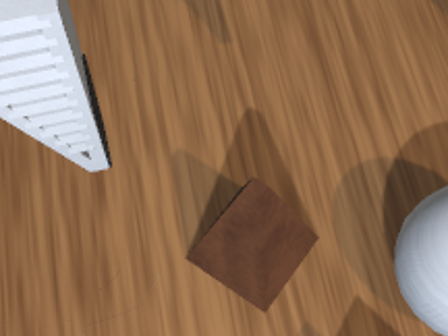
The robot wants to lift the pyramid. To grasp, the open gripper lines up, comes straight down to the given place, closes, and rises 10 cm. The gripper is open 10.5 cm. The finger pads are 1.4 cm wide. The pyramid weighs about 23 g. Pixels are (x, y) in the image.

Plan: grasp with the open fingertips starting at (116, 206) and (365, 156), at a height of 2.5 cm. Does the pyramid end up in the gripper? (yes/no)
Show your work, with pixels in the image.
Way in: clear.
The fingers overlap it by 1.1 cm from their tips.
They meet a corner or a slope.
That's too steep for friction to hold.
Answer: no
